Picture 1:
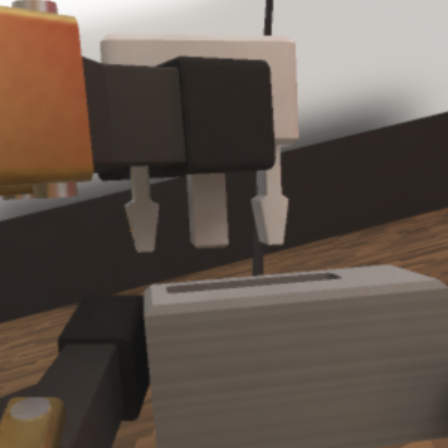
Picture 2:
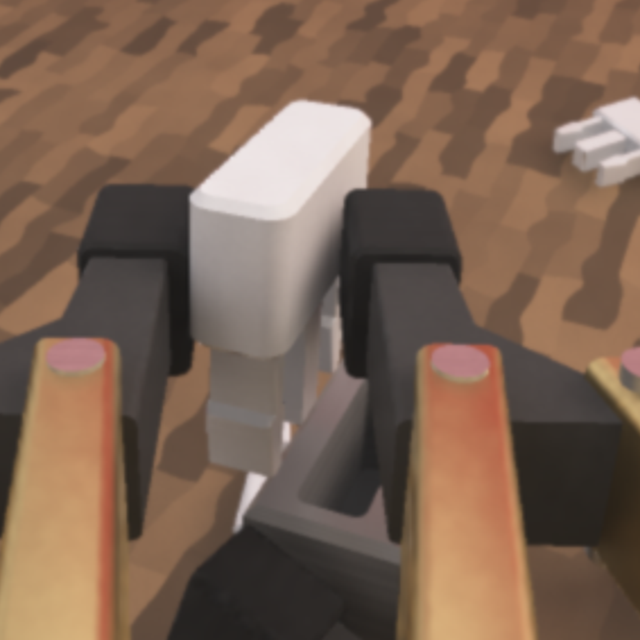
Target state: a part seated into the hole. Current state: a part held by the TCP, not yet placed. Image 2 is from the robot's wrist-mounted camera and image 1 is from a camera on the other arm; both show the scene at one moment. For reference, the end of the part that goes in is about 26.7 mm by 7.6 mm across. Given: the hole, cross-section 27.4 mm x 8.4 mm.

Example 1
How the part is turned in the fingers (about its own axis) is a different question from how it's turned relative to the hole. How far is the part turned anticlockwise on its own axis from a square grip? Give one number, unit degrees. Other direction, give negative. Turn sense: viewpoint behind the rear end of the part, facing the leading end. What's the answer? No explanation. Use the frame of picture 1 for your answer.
-20
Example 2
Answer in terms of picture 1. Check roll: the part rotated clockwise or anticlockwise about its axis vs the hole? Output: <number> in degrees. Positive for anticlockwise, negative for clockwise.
2
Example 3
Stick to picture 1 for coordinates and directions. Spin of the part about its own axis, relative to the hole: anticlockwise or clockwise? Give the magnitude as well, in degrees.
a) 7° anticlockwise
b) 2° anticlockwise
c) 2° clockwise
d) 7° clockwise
b
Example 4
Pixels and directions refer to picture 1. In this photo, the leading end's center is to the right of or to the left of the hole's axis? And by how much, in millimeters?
left, 6.8 mm
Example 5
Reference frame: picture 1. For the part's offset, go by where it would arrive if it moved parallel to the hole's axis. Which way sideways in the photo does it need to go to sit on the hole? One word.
right
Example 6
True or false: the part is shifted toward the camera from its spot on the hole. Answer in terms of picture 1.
False
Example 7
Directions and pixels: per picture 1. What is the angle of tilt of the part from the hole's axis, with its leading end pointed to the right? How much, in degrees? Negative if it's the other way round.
-1
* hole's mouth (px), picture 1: (253, 282)
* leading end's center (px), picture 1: (209, 245)
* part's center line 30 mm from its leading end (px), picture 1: (199, 60)
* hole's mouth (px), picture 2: (366, 437)
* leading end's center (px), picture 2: (278, 408)
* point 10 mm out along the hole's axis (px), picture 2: (371, 369)
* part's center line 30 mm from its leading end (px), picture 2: (287, 174)
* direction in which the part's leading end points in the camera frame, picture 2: [-0.04, 0.90, 0.43]
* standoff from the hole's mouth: 5.5 mm
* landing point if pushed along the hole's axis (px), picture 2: (277, 446)
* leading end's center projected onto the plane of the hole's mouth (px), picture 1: (211, 278)
